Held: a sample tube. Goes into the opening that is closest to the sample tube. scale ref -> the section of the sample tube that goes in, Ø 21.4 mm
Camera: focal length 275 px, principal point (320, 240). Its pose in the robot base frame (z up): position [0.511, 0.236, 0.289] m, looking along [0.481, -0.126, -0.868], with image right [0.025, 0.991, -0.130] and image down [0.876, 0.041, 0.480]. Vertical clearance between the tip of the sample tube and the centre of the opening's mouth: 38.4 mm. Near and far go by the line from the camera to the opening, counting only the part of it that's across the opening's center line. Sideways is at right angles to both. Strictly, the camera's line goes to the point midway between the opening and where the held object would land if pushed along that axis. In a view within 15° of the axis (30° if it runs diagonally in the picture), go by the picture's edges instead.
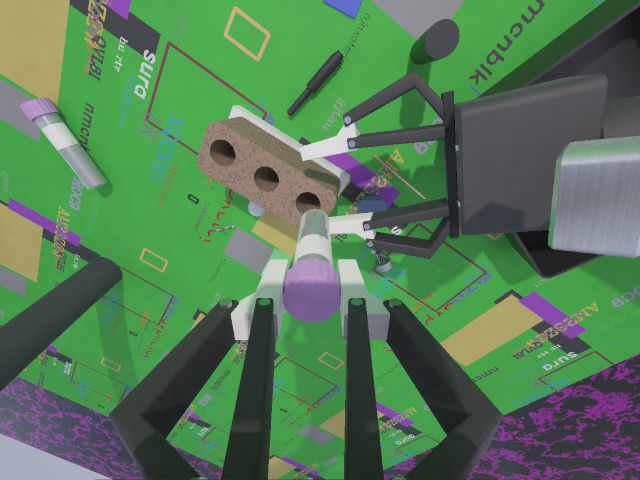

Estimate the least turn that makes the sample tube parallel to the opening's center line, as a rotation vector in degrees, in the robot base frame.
[8, 3, 0]
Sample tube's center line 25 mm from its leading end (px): (314, 235)
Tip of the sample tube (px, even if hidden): (315, 221)
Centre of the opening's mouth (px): (307, 204)
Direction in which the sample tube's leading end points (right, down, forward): [0.00, -0.43, 0.90]
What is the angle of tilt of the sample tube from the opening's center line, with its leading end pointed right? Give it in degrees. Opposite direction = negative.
-6
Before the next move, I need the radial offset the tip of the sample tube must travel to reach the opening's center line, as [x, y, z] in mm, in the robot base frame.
[1.2, -12.1, 0.0]
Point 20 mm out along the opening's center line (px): (303, 213)
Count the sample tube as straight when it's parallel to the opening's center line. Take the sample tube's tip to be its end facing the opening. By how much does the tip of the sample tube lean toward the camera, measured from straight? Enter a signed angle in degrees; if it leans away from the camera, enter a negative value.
-6°
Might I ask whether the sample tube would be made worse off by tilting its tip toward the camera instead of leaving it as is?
No
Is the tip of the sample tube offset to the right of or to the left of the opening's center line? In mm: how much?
Right, 10.7 mm
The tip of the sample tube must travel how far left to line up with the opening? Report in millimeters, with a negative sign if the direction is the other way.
10.7
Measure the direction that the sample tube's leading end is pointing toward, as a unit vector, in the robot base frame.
[0.05, -0.13, -0.99]
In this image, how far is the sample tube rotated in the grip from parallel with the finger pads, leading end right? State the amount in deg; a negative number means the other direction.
0
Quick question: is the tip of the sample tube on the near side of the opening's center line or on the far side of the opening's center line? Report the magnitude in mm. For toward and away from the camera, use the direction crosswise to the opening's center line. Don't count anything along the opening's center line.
Near side, 5.8 mm
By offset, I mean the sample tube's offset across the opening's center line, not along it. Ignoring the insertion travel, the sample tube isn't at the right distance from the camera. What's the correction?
Move it farther from the camera.
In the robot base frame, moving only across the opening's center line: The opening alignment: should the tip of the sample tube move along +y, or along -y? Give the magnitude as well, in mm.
-y, 12.1 mm
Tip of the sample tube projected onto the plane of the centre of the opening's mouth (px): (321, 203)
